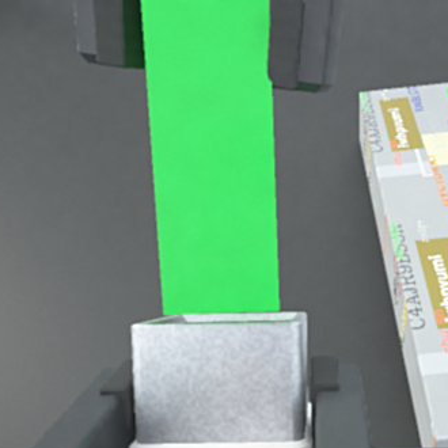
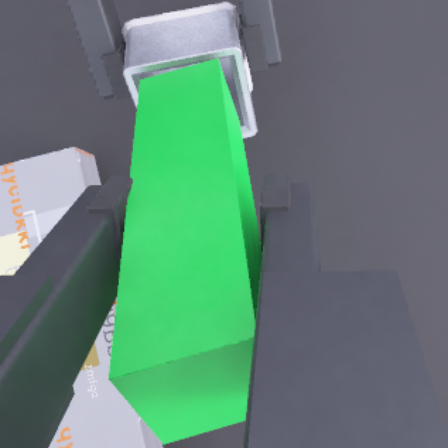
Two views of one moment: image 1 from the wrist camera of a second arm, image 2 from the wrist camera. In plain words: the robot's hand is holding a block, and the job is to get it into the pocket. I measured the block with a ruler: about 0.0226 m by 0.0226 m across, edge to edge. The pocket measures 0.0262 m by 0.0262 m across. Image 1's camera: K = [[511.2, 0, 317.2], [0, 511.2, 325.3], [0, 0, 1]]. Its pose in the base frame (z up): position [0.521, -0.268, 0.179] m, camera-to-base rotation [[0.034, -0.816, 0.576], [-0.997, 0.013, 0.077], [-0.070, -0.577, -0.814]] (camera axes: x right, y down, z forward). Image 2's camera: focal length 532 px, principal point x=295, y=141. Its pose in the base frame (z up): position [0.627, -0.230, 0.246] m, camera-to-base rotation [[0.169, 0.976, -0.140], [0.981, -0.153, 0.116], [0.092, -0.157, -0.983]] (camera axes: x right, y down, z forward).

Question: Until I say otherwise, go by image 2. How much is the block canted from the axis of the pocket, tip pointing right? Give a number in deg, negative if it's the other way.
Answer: 1

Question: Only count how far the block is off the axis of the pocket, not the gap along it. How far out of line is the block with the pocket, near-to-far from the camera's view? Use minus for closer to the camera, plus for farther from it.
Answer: -3.6 mm

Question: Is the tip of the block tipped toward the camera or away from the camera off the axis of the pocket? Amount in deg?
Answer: Away, 5 deg

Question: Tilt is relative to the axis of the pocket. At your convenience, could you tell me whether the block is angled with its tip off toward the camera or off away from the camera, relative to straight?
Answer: Away

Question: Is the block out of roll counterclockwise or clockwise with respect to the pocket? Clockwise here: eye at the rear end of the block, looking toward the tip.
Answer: Counterclockwise

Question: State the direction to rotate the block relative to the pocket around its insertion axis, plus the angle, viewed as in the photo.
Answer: clockwise, 5°

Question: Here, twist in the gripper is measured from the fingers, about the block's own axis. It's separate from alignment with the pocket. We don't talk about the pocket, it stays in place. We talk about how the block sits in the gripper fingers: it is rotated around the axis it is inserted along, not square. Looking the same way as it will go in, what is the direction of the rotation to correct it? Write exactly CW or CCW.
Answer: CW

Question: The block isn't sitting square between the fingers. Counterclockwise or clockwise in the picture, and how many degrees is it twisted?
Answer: Counterclockwise, 11°

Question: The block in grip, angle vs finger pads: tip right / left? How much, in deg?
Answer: Left, 10 deg

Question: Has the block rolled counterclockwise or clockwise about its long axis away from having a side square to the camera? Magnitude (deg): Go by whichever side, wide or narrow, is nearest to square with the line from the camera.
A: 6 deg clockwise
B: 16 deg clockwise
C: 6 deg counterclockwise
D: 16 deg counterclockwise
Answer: D
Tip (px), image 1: x=227, y=305
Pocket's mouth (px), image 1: x=229, y=317
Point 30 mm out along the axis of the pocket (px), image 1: x=225, y=183
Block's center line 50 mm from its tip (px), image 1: x=214, y=61
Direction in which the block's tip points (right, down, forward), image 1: [0.02, 0.99, 0.17]
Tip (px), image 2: x=192, y=101
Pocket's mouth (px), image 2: x=195, y=105
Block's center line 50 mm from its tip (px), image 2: x=198, y=220
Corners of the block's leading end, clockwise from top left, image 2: x=140, y=79, x=217, y=57, x=239, y=121, x=168, y=141
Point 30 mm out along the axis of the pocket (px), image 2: x=200, y=173
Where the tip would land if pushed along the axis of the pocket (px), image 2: x=191, y=95
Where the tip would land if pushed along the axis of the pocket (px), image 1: x=227, y=319
